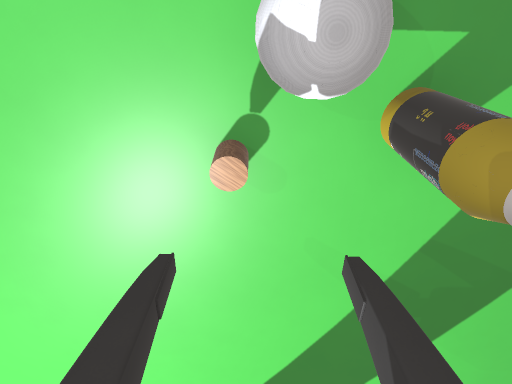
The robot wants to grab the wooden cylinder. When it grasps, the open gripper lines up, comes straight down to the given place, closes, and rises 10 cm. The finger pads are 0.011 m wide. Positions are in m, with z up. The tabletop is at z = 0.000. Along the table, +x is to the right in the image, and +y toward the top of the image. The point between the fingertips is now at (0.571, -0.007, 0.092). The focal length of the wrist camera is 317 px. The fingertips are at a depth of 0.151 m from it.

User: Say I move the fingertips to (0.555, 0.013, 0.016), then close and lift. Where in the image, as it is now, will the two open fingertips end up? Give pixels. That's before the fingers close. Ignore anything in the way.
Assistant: (172, 161) and (293, 164)

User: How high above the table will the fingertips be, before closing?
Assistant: 0.016 m

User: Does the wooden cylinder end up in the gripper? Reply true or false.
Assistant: true

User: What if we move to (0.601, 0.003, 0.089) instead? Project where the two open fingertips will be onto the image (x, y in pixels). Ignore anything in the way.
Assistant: (238, 241) and (407, 244)

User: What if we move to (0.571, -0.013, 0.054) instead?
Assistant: (190, 226) and (325, 228)
